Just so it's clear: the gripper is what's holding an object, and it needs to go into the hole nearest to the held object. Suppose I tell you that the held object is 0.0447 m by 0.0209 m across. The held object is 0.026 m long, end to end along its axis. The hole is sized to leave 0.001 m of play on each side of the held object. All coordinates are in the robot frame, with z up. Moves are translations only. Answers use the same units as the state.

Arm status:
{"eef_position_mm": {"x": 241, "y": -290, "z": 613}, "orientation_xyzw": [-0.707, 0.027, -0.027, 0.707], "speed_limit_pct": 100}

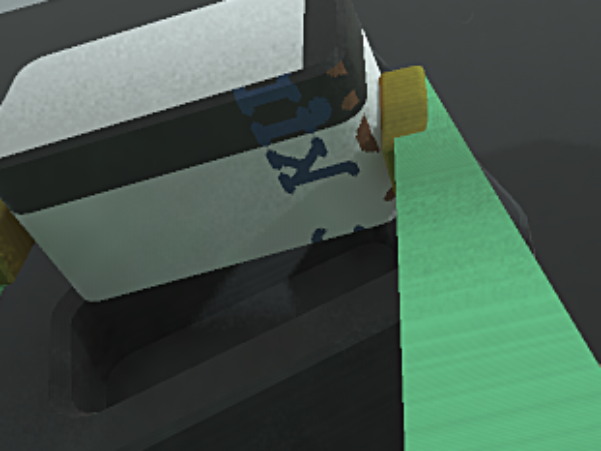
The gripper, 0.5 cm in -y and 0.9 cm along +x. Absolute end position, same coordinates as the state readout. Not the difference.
{"x": 250, "y": -295, "z": 613}

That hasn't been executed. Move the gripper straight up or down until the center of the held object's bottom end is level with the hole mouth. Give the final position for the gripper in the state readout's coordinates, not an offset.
{"x": 241, "y": -290, "z": 604}
